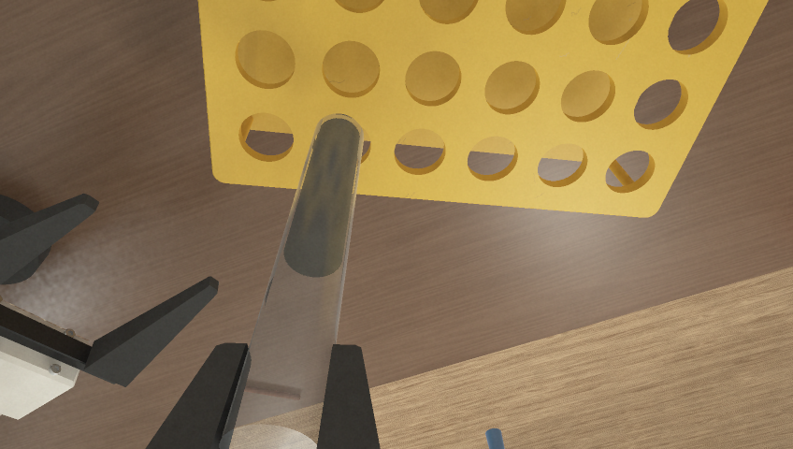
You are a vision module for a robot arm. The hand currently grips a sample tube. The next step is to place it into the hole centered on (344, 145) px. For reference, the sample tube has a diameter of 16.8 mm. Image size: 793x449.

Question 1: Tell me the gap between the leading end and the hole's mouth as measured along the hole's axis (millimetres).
22.2 mm

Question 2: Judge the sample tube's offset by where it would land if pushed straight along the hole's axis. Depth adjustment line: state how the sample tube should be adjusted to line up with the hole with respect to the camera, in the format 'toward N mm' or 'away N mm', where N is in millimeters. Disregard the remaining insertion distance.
away 15.2 mm

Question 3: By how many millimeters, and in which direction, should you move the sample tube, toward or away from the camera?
15.2 mm away from the camera

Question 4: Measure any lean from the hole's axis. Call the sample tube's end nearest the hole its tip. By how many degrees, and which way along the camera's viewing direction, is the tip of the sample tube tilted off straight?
2.1° toward the camera

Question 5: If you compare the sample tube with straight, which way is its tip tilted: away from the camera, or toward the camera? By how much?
Toward the camera, 2.1 degrees

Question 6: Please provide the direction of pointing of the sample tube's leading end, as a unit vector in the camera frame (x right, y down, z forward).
[0.01, -0.61, 0.79]

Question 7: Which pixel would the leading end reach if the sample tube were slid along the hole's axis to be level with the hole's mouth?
(341, 108)

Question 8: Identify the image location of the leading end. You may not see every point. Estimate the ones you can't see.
(339, 134)

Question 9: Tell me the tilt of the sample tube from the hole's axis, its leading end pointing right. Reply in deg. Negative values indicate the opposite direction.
4.1

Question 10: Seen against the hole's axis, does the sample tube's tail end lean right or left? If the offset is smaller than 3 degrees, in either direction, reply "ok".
left

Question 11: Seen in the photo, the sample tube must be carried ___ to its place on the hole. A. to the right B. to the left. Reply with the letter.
A
